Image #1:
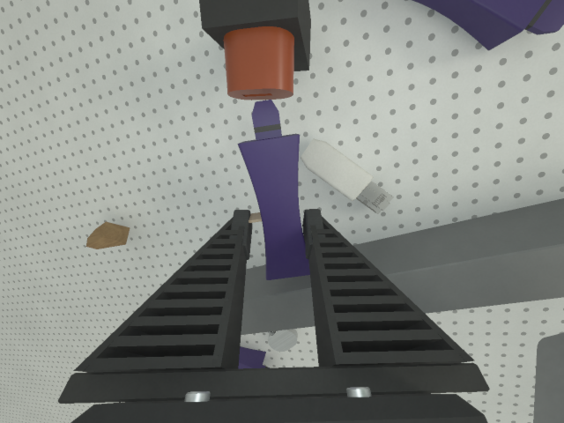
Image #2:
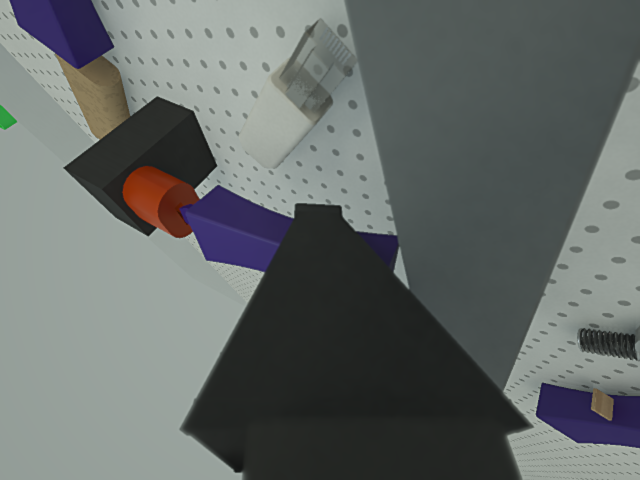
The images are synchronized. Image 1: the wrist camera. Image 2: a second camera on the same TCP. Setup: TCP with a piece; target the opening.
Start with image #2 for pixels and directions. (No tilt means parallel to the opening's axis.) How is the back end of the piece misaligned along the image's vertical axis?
Tilted up
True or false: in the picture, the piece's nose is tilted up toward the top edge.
False
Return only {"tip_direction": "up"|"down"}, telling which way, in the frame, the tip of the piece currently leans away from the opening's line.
{"tip_direction": "down"}
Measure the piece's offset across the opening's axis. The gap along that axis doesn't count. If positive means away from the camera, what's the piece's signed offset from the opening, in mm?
-2.8 mm
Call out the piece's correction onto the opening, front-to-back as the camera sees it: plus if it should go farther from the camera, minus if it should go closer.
+2.8 mm
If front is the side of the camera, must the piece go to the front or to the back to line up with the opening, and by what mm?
To the back, 2.8 mm.
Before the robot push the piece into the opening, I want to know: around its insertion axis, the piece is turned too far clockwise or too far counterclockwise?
Too far clockwise
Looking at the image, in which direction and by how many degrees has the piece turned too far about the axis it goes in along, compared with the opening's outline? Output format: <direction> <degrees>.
clockwise 13
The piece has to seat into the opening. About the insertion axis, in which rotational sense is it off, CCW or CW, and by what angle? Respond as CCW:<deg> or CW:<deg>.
CW:13
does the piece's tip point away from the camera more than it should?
yes
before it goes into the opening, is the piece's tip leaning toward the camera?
no
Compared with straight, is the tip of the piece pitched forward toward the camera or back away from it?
The tip is pitched back away from the camera.
